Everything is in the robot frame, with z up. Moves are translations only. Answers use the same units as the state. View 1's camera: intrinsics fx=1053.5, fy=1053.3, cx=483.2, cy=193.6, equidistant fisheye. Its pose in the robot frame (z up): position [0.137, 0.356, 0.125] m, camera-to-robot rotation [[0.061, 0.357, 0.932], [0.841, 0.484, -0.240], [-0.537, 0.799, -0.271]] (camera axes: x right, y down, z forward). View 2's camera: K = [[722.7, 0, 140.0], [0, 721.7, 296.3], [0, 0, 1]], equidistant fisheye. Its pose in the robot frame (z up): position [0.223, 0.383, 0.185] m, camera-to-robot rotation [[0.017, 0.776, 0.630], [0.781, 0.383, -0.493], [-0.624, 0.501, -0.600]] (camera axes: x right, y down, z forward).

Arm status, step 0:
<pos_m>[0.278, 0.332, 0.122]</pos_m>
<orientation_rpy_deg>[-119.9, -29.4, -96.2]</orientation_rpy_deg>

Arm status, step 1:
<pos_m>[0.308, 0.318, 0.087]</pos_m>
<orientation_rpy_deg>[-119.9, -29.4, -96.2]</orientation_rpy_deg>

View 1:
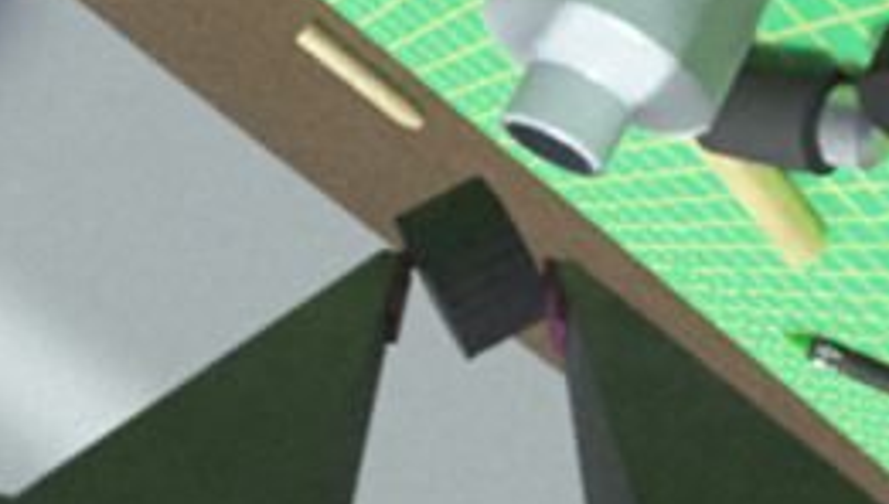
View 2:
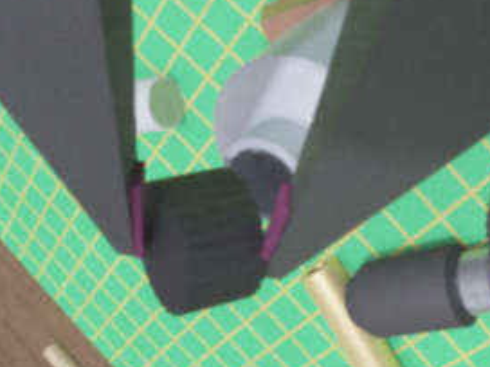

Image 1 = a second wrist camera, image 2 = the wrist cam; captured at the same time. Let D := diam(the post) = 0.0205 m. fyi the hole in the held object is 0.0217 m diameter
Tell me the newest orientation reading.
[-119.9, -29.4, -96.2]
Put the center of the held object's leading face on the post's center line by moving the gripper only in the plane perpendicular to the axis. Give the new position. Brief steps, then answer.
Now at [0.308, 0.318, 0.087]
Move by [-0.001, -0.002, 0.000]
x: 0.308 - 0.001 = 0.307
y: 0.318 - 0.002 = 0.316
z: 0.087 + 0.000 = 0.087
Answer: [0.307, 0.316, 0.087]
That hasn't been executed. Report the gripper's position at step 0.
[0.278, 0.332, 0.122]
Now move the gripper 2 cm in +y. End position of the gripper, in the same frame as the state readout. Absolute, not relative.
[0.308, 0.338, 0.087]
